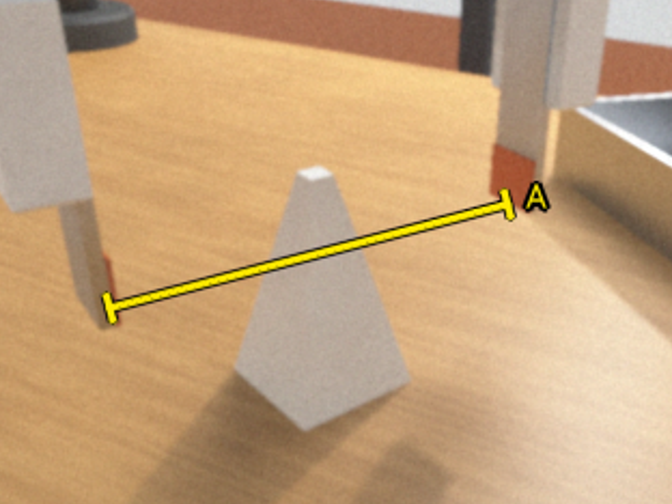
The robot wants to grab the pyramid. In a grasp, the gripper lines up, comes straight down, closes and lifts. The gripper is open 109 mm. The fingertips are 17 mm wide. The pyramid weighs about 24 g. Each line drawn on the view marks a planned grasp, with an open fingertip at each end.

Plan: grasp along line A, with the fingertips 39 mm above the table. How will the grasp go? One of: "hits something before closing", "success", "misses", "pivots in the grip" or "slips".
success
